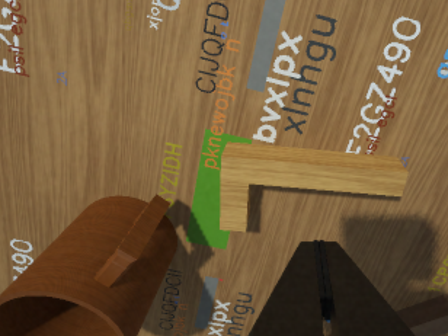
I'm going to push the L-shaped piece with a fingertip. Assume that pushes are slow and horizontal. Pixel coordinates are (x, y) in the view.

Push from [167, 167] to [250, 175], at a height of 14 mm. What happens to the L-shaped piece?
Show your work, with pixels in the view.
In the view, it goes mostly right.
The center of mass is at [293, 176].
The push's line passes through the center of mass.
Pushing right, through the center of mass, slides it with almost no turn.
Answer: It slides along with almost no turn.
